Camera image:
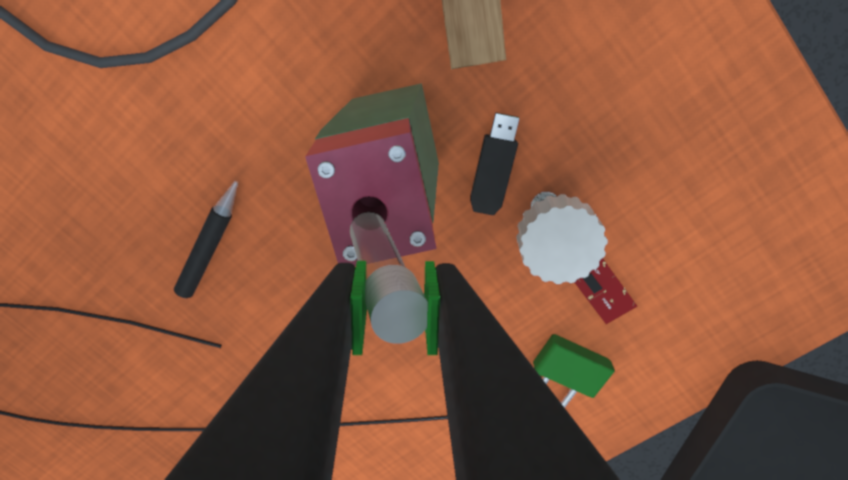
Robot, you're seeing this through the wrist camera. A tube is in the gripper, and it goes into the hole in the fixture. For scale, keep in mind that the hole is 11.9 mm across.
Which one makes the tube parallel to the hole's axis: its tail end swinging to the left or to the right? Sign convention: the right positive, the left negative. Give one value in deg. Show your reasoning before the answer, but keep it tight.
Tip at [367, 228]
50 mm back along its center line: [398, 308]
If it were straight, that would be at [356, 309]
The difference has a component of 41.2 px to the right
At about 4.41 px/mm, that's 41.2 / 4.41 = 9.3 mm
Its tail end leans asin(9.3 / 50) = 11° that way, so its tip points to the left
=> -11
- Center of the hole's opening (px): [369, 213]
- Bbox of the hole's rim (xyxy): [351, 196, 387, 230]
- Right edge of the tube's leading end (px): [383, 229]
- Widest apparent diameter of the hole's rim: 36 px
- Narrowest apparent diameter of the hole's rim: 33 px
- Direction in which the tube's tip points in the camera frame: [-0.22, -0.38, 0.90]
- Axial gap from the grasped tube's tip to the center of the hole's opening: 13.4 mm
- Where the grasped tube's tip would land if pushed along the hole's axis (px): [369, 214]
